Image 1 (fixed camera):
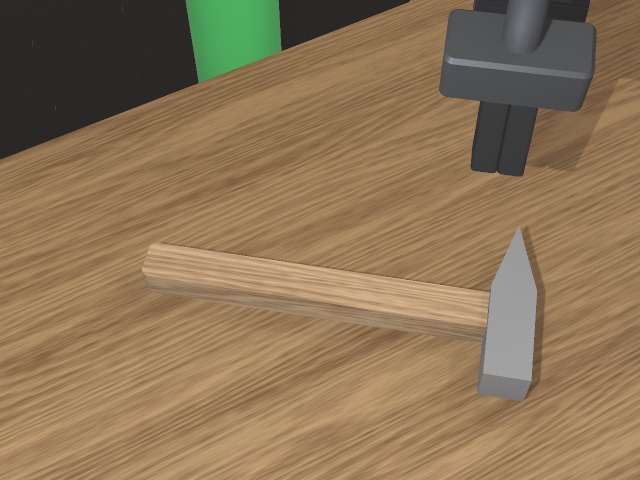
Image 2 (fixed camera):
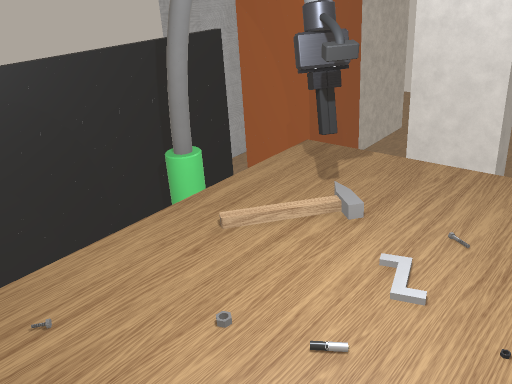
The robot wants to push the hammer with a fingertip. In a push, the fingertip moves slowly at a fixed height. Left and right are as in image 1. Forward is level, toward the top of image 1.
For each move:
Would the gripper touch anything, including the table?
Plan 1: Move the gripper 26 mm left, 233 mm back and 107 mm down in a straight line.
No
